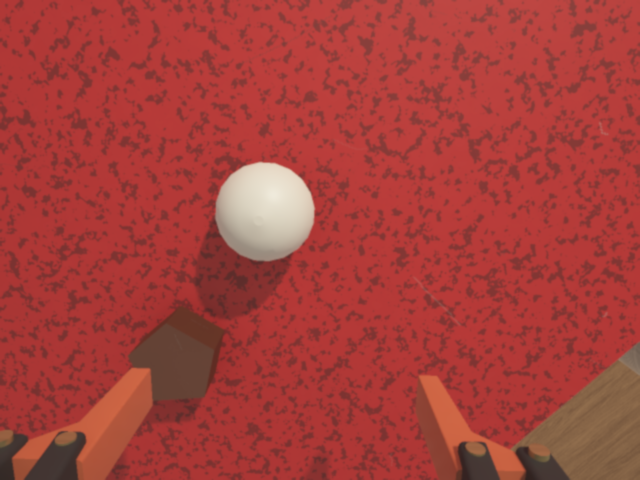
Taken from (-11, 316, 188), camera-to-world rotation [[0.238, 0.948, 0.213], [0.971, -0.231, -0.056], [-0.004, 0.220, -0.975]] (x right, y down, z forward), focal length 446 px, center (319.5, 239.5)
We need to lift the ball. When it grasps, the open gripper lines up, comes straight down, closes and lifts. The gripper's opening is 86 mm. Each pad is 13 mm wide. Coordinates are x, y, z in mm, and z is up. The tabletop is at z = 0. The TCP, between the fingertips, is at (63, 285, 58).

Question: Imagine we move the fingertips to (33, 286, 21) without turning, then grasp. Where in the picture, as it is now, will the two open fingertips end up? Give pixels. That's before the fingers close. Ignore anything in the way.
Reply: (166, 268) and (385, 273)

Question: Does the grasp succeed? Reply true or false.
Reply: false
